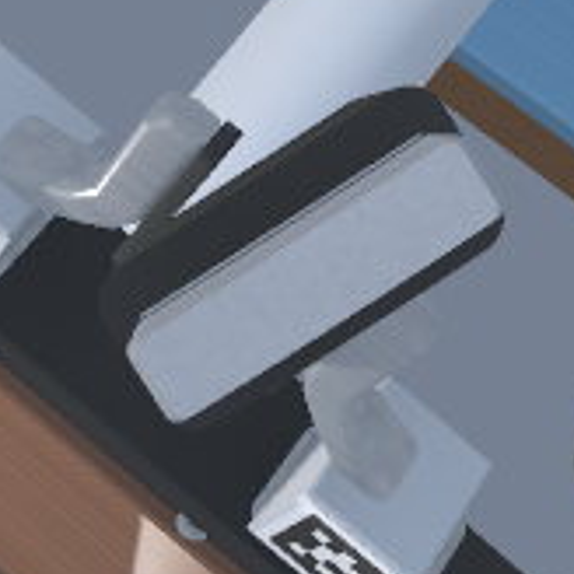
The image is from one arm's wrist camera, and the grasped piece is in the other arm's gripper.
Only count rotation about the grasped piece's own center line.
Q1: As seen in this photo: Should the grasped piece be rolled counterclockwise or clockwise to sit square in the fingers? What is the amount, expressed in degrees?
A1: Counterclockwise, 17°

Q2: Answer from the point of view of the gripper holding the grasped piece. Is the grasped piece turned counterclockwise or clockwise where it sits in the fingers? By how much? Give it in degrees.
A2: Counterclockwise, 17°
